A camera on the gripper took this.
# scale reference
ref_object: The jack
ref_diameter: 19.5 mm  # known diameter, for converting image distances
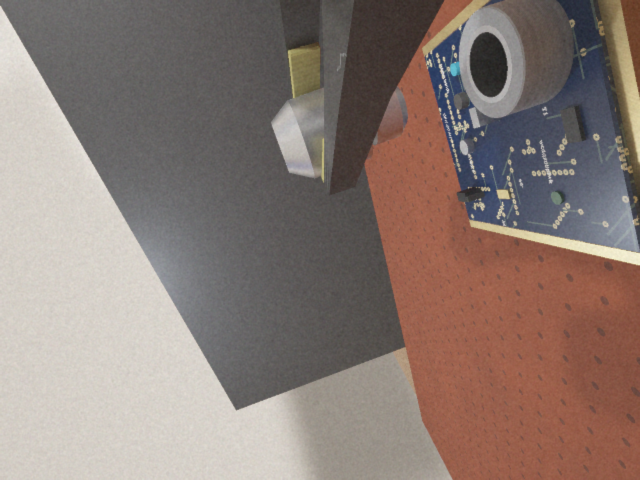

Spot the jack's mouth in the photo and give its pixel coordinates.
(487, 65)
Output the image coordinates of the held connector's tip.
(398, 105)
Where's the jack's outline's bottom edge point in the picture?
(493, 97)
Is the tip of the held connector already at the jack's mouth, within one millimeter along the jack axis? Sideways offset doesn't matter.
No
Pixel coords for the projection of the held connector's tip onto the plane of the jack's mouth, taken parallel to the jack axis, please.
(482, 77)
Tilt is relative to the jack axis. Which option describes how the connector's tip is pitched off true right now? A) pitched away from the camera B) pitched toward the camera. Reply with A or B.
B
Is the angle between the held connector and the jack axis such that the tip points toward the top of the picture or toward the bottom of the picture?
Up
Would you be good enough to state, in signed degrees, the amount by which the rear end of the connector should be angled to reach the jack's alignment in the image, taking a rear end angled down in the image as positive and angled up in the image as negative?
-2°
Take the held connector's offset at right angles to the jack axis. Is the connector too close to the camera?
No.
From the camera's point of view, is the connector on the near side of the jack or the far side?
The far side.
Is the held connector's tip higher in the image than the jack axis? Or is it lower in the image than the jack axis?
Lower
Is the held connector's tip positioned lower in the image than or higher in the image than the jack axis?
Lower
